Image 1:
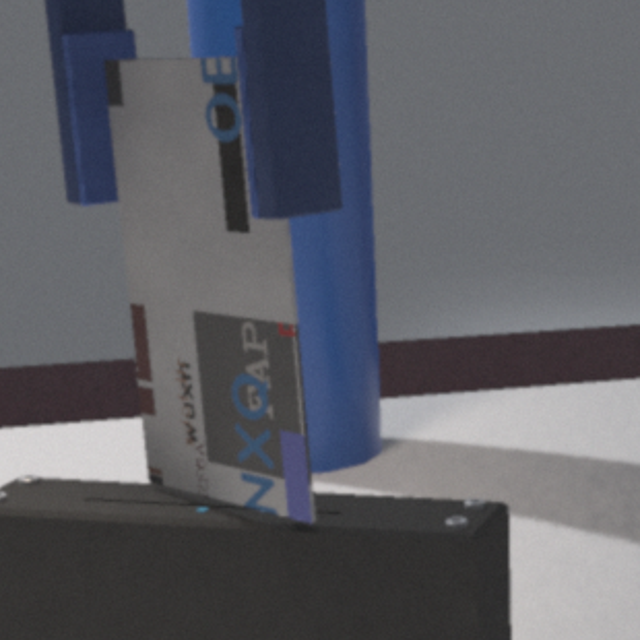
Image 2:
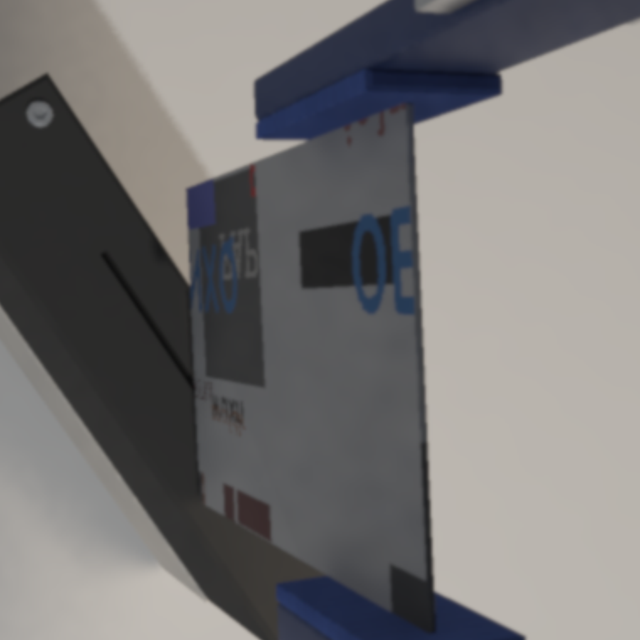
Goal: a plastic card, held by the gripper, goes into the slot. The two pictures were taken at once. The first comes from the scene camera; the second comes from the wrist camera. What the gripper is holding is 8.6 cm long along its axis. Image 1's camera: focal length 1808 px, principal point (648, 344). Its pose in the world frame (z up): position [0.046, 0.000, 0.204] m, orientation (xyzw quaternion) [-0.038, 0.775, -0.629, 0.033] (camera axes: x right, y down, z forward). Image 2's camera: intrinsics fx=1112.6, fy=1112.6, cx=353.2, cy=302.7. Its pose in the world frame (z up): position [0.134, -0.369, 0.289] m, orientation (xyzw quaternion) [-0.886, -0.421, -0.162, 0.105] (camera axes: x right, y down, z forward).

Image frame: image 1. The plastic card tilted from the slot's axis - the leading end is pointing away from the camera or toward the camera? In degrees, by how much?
toward, 1 degree
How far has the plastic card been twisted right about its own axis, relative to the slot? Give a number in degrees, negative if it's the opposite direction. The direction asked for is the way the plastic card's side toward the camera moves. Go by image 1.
-31
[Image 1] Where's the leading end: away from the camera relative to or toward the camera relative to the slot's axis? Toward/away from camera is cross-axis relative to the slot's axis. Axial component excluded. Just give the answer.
toward
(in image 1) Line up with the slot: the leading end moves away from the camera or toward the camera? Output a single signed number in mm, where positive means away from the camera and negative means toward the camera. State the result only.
5.6
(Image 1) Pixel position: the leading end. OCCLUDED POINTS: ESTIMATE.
(228, 501)
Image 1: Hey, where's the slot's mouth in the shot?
(210, 506)
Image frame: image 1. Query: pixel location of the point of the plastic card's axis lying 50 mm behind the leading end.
(203, 248)
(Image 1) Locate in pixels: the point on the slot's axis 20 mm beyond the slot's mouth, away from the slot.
(204, 408)
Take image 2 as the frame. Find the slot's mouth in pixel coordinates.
(192, 383)
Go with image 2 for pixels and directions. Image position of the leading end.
(195, 345)
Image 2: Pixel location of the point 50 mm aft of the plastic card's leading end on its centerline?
(297, 355)
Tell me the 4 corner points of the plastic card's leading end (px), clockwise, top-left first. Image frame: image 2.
(185, 196), (190, 196), (204, 493), (199, 493)
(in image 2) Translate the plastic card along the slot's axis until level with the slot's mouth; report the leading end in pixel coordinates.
(191, 345)
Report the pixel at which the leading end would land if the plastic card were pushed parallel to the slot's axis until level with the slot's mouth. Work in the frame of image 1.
(228, 512)
